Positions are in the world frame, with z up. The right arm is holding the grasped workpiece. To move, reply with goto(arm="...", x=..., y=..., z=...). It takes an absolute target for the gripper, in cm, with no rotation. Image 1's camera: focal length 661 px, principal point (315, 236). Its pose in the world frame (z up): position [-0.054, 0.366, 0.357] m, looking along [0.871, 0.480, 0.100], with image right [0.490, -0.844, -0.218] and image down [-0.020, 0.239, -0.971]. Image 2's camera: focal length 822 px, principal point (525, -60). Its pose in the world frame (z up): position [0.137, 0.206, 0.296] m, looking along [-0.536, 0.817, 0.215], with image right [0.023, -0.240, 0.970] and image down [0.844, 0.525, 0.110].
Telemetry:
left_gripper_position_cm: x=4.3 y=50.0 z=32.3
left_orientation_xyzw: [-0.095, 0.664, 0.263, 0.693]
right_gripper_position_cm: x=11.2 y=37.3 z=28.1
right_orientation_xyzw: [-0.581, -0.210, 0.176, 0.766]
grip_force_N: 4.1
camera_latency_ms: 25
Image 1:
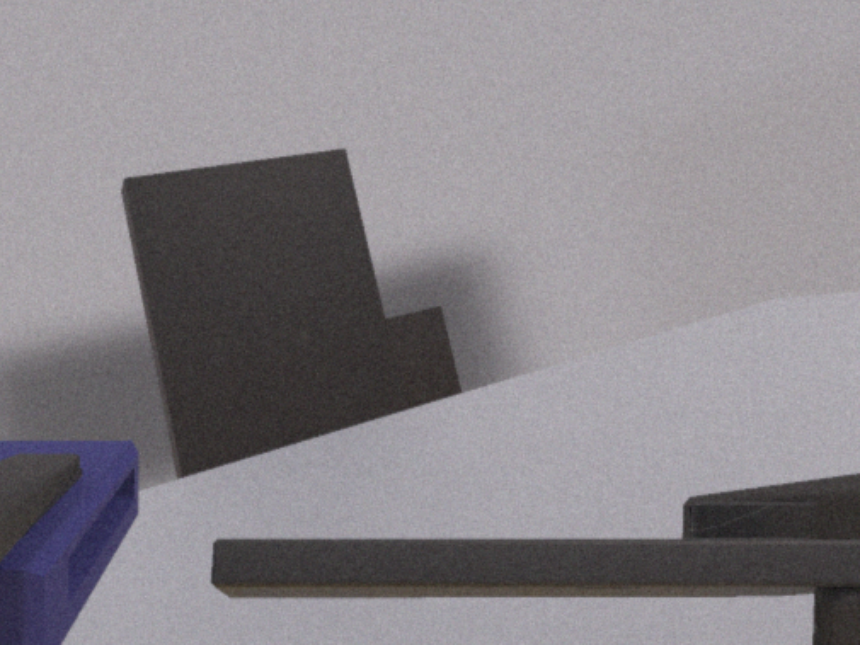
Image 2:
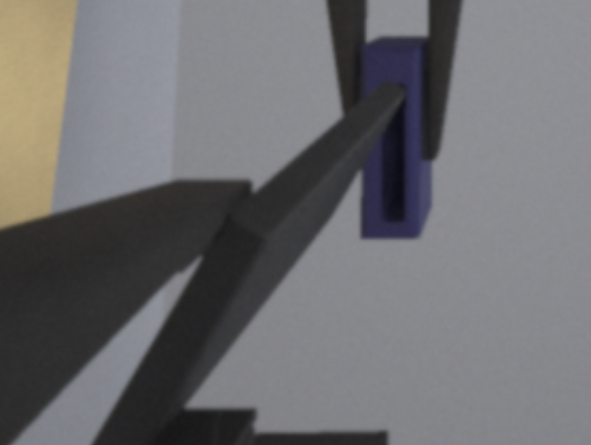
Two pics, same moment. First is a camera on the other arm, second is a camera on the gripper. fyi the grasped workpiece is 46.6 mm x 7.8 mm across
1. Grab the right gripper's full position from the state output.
x=11.2 y=37.3 z=28.1

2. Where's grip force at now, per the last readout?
4.1 N

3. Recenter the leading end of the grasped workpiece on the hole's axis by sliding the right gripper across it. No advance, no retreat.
goto(arm="right", x=11.8, y=37.5, z=28.8)
